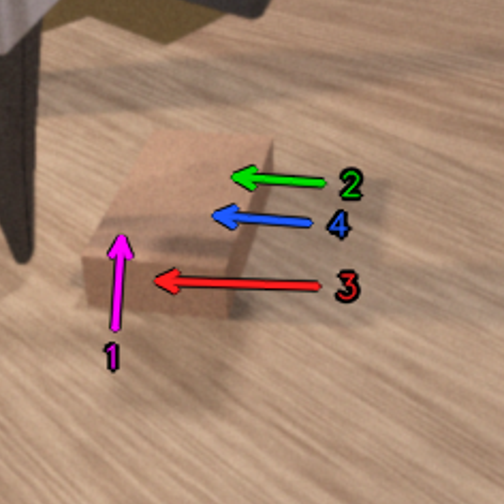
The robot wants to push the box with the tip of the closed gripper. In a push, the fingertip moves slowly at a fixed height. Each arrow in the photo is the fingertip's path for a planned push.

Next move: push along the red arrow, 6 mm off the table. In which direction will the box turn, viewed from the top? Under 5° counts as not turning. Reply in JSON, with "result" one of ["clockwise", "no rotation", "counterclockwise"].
{"result": "clockwise"}
